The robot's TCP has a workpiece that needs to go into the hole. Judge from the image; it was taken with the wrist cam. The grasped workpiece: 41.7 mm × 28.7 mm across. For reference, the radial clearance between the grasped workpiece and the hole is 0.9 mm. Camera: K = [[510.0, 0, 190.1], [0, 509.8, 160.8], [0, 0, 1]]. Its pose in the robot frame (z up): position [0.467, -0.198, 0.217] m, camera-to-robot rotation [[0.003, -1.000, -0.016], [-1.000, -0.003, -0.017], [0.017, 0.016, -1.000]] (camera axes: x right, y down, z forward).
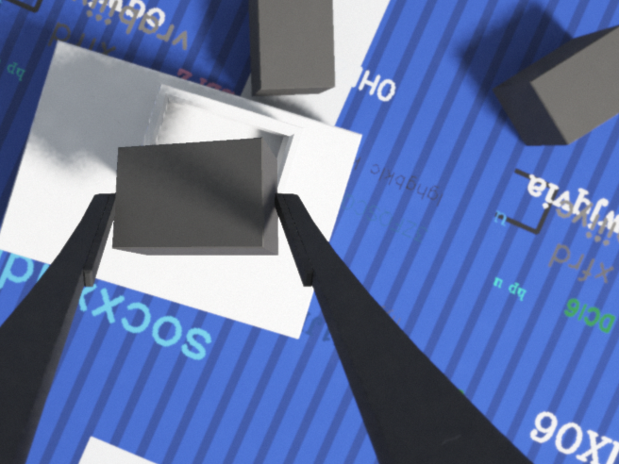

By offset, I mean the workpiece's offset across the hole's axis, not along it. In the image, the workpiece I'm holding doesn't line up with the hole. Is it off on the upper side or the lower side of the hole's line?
lower
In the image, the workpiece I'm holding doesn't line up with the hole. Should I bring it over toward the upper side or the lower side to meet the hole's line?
upper
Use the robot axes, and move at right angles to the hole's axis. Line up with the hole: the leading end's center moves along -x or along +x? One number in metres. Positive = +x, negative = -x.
0.0149
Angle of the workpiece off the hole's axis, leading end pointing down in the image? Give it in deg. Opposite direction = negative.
15
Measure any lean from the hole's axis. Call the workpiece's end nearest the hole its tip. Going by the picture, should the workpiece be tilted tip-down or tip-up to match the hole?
tip-up
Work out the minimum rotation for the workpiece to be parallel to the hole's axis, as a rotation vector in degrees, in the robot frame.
[19, -15, 0]
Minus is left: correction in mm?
2.8 mm
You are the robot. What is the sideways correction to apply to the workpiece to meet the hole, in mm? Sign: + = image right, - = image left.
+2.8 mm
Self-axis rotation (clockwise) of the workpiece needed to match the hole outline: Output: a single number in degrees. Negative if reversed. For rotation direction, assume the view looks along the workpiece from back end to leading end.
18
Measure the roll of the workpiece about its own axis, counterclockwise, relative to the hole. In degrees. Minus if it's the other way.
18
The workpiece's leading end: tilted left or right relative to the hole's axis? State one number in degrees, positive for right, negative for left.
19
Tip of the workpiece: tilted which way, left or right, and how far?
19° to the right
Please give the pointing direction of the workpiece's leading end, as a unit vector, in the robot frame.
[-0.26, -0.33, -0.91]
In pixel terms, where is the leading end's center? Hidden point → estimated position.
(210, 208)
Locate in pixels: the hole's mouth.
(216, 159)
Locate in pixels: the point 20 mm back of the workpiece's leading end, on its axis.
(190, 196)
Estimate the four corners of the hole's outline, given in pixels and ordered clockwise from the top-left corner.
(168, 98), (290, 135), (263, 221), (142, 183)
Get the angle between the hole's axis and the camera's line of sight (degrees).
4°
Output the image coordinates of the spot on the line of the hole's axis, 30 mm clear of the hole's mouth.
(223, 161)
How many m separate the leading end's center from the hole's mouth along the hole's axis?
Can't tell exactly when looking along the axis: about 0.0110 to 0.0290 m. A look from the side would settle it.
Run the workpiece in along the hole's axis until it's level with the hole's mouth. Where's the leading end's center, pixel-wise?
(208, 203)
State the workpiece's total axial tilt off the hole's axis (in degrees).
25°
